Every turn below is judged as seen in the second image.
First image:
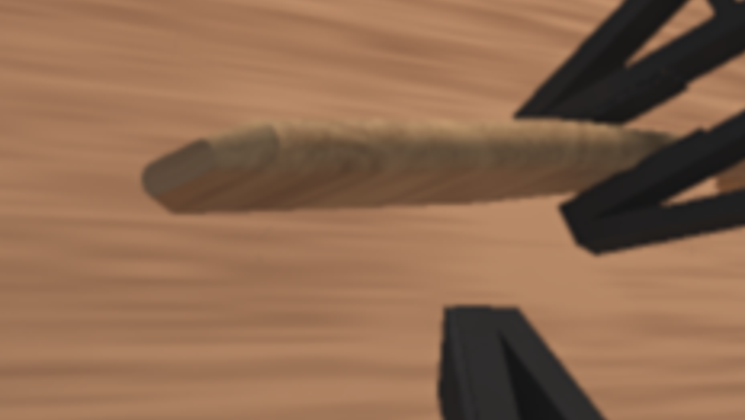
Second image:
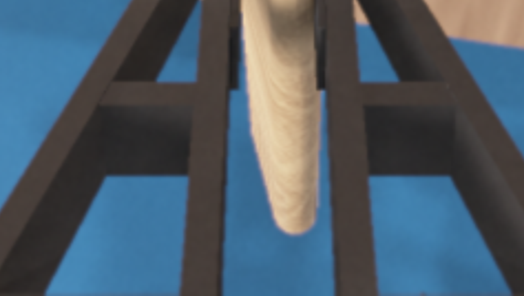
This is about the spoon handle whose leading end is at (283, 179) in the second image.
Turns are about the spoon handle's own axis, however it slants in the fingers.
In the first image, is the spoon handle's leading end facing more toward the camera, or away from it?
Toward

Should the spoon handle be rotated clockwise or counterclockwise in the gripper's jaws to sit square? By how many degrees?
Clockwise, 15.0 degrees
